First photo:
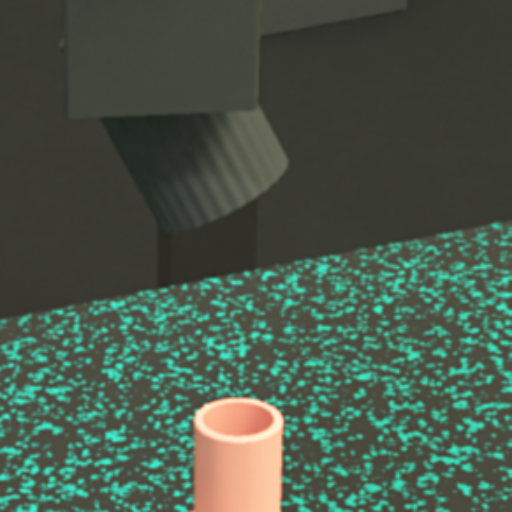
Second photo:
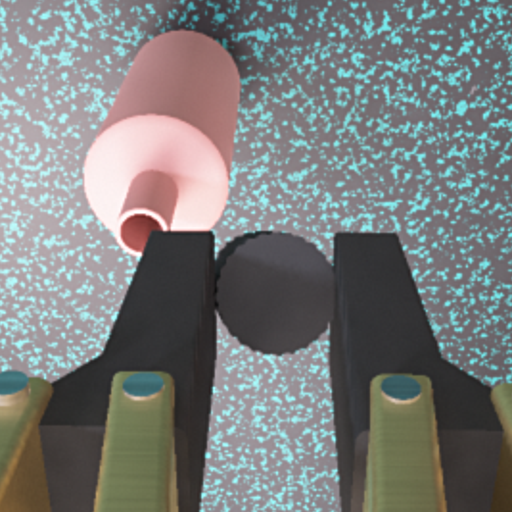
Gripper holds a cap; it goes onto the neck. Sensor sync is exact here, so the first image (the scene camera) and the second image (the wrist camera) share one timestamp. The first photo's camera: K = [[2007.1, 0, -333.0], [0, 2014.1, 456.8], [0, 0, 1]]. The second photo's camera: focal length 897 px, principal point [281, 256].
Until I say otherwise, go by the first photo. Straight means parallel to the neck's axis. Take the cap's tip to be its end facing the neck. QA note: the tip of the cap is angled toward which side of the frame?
Right
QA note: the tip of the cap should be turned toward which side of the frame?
Left
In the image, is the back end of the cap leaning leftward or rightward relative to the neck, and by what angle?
Leftward, 27.0°
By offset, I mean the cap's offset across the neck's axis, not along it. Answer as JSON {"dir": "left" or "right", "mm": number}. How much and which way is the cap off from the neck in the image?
{"dir": "left", "mm": 2.3}
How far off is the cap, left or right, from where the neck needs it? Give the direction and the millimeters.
2.3 mm left
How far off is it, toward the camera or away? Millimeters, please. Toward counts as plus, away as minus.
-24.6 mm
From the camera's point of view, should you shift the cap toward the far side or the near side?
The near side
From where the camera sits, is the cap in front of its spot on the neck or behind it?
behind
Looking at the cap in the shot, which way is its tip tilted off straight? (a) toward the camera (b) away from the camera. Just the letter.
a
